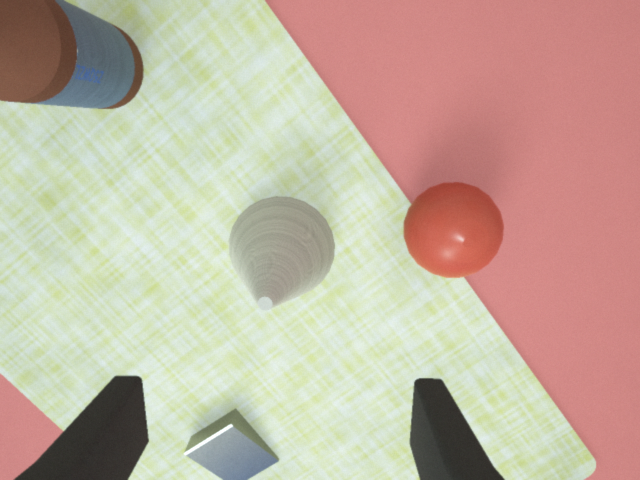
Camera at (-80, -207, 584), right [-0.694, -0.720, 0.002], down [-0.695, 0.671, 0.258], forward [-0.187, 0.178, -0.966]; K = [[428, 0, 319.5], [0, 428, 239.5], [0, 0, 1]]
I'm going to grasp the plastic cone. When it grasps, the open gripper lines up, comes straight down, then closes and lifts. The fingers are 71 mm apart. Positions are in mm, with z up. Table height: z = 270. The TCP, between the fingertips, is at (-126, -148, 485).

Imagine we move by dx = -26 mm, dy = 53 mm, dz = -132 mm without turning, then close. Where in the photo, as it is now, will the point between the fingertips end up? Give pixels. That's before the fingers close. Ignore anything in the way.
(267, 349)

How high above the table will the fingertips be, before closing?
83 mm

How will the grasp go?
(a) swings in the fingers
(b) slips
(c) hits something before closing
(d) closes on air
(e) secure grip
d

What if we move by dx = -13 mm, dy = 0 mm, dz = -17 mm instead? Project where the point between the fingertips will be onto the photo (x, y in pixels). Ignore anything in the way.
(313, 403)

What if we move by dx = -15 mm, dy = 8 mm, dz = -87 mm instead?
(307, 323)

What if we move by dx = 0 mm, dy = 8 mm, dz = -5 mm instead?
(260, 418)

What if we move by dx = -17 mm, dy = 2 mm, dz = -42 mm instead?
(319, 371)

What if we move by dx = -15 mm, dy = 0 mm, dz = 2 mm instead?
(317, 452)

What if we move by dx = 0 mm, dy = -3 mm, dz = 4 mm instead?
(287, 413)

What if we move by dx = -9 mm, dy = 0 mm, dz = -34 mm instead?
(307, 365)
